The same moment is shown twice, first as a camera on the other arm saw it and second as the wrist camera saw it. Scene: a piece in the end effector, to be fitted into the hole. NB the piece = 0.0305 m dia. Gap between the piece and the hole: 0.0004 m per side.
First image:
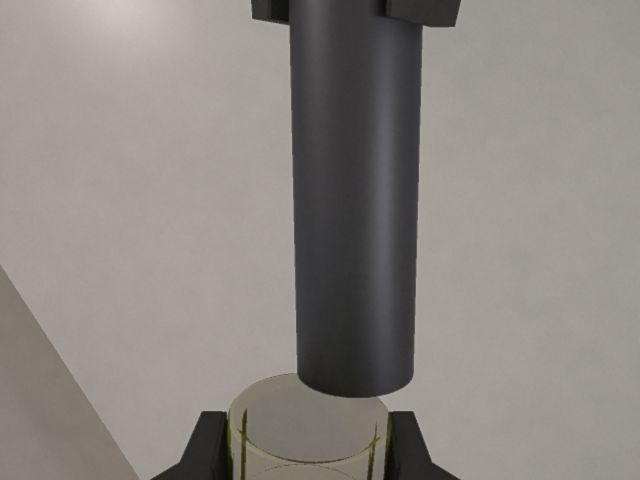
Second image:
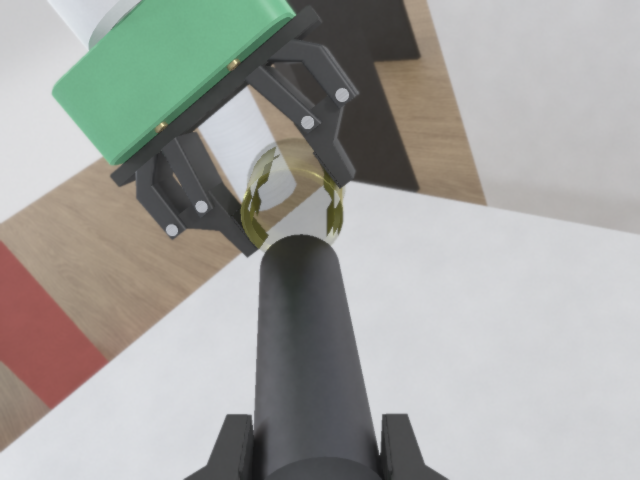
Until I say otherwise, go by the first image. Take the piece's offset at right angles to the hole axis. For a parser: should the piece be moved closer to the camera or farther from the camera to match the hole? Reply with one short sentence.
It should be moved closer to the camera.
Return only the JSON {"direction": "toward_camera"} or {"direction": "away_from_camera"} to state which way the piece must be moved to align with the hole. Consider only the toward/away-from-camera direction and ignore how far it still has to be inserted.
{"direction": "toward_camera"}
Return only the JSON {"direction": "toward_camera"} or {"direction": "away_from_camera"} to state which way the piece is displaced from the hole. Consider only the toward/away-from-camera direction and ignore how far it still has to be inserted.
{"direction": "away_from_camera"}
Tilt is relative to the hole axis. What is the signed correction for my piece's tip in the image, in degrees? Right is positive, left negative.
-4°
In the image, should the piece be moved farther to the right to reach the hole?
No
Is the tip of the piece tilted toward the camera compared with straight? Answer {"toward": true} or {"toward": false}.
{"toward": true}
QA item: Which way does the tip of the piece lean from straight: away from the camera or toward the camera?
The tip leans 3° toward the camera.
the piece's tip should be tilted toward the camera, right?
no
